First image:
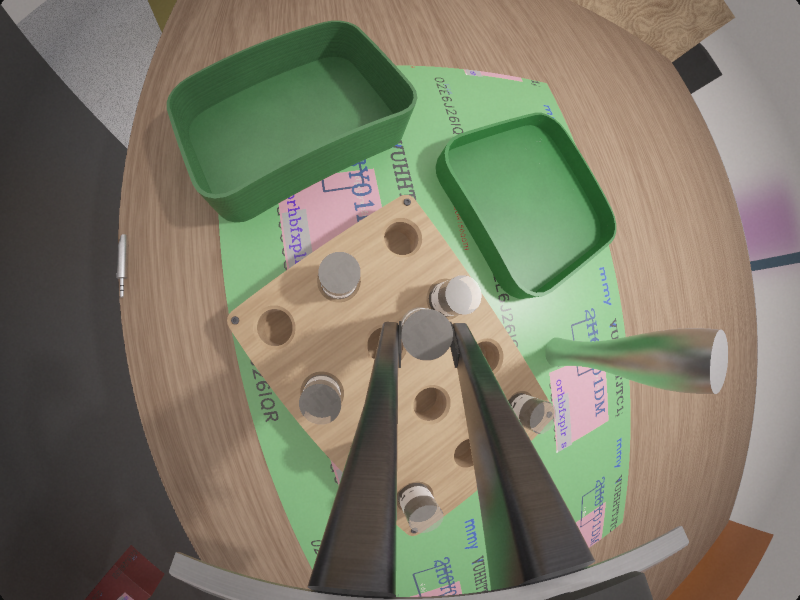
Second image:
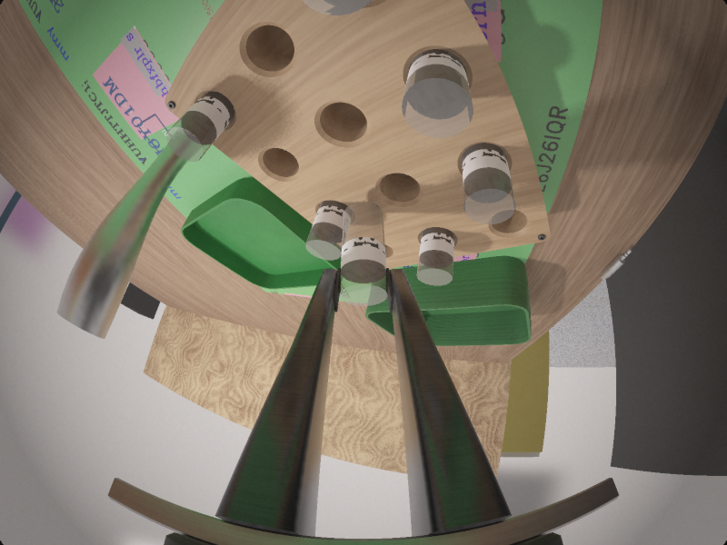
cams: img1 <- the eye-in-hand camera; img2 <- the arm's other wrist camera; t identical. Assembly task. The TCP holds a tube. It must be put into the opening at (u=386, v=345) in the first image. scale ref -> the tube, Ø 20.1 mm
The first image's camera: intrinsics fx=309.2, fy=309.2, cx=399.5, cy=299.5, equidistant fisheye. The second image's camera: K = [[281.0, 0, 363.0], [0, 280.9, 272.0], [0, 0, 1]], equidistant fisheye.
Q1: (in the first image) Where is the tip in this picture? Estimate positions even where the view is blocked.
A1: (419, 326)
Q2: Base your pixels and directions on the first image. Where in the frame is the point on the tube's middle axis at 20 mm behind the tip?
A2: (422, 329)
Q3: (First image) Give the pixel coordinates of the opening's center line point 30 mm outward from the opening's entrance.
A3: (396, 349)
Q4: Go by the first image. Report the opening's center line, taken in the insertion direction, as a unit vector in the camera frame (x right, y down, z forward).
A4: [-0.21, 0.09, 0.97]
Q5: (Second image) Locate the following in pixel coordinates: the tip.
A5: (363, 214)
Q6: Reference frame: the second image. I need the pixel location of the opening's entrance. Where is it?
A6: (399, 190)
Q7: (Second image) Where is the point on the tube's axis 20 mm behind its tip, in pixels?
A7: (363, 244)
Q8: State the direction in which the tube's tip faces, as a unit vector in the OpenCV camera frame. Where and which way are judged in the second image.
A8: [0.00, -0.85, 0.53]
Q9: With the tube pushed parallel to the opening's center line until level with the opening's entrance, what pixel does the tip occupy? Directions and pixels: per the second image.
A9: (367, 200)
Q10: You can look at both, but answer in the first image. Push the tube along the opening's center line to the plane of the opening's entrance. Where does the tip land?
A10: (414, 326)
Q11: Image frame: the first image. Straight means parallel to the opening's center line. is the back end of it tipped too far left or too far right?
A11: left
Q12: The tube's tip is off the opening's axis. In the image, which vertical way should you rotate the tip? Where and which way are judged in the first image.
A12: Down
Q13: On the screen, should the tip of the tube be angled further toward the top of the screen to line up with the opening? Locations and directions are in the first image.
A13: No
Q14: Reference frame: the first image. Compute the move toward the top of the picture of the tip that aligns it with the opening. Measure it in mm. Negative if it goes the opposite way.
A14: -10.8
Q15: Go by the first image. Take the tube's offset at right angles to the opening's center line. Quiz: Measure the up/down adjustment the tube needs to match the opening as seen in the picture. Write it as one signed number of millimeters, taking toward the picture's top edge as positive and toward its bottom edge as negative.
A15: -10.8 mm
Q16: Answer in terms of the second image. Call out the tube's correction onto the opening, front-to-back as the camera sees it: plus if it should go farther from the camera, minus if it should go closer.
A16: -12.6 mm
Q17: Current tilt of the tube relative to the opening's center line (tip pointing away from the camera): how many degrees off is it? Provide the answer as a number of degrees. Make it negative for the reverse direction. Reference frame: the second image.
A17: +5.9
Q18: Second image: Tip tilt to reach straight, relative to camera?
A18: 5.9° toward the camera.
